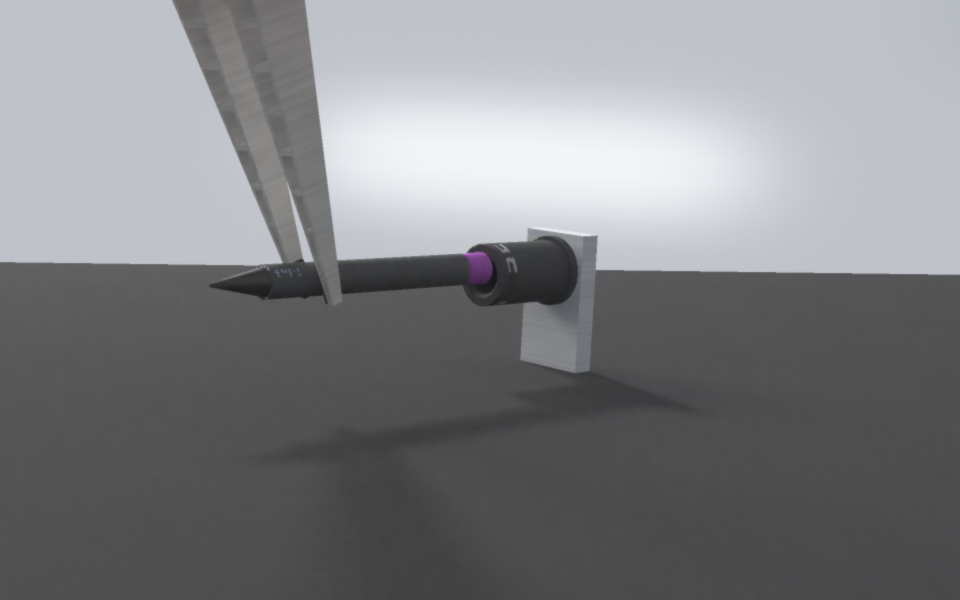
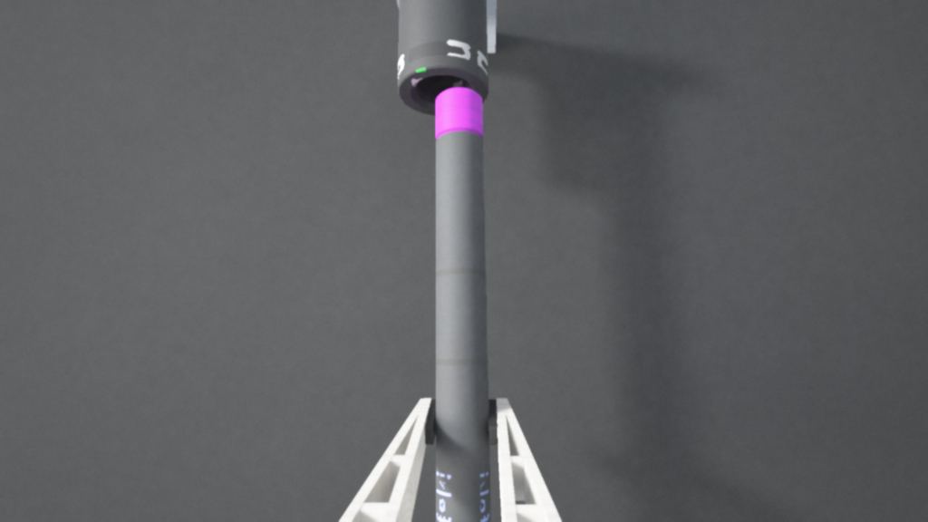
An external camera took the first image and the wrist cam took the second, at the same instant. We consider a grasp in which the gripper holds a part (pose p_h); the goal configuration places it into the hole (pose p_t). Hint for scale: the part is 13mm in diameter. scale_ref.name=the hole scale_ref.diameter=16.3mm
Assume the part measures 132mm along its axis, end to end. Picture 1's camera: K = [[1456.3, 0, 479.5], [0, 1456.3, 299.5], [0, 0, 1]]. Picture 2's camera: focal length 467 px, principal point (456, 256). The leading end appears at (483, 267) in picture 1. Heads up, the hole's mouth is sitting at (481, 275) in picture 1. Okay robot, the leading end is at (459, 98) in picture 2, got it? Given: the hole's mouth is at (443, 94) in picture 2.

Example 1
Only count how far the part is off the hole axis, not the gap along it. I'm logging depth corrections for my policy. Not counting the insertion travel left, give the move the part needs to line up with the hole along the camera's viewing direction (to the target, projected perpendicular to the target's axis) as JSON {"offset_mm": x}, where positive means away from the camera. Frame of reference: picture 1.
{"offset_mm": 5.4}
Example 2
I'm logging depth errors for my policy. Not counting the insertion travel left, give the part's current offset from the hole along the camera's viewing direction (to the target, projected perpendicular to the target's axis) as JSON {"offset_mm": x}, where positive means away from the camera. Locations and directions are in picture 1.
{"offset_mm": -5.4}
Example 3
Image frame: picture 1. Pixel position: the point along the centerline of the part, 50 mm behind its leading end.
(390, 274)
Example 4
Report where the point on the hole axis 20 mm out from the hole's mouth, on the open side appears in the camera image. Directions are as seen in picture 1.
(445, 277)
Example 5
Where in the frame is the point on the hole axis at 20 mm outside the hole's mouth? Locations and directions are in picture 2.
(443, 158)
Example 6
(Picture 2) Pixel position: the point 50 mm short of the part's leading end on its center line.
(460, 273)
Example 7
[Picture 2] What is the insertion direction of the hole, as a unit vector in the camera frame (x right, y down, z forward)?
[-0.01, -0.98, 0.20]
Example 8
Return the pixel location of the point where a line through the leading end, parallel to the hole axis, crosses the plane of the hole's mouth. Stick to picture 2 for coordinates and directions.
(459, 86)
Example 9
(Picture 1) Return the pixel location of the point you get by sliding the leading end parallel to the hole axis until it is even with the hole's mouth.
(489, 267)
